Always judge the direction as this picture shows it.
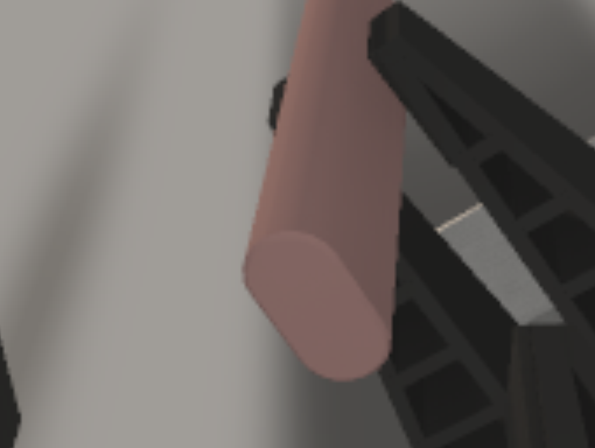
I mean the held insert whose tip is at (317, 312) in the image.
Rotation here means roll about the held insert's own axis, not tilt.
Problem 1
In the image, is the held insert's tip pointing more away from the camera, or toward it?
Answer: toward
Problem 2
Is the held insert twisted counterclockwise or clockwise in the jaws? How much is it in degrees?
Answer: 6 degrees clockwise
